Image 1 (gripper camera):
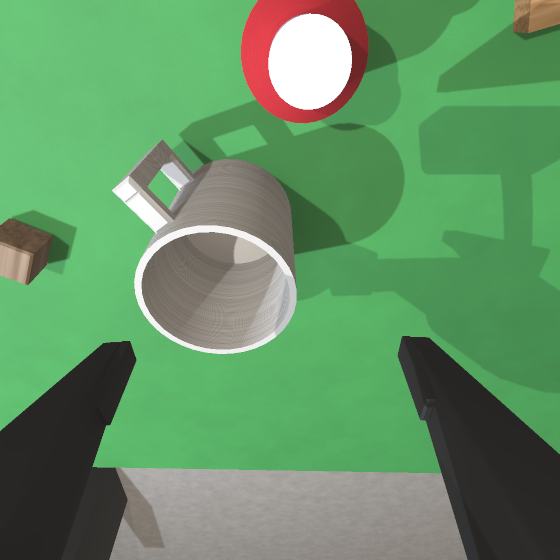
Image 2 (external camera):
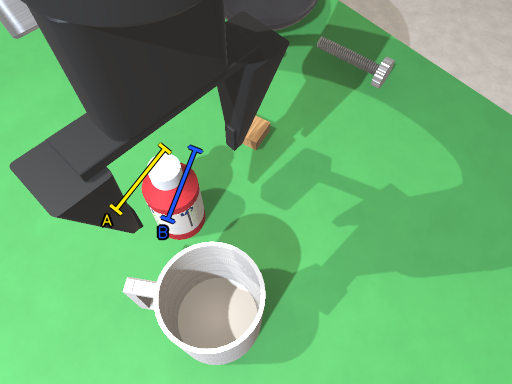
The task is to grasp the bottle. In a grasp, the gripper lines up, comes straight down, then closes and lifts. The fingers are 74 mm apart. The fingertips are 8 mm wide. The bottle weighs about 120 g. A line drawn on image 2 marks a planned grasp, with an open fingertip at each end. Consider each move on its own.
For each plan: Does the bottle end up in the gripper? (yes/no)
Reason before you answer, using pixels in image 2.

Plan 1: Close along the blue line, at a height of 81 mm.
Open fingertips: (167, 219) and (195, 149)
Way in: clear.
The fingers overlap it by 22 mm from their tips.
They meet a corner or a slope.
That's too steep for friction to hold.
Answer: no

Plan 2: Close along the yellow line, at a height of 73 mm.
Open fingertips: (116, 209) and (164, 148)
Way in: clear.
The fingers overlap it by 2 mm from their tips.
They only catch its edge, so the first finger pushes it aside.
Answer: no
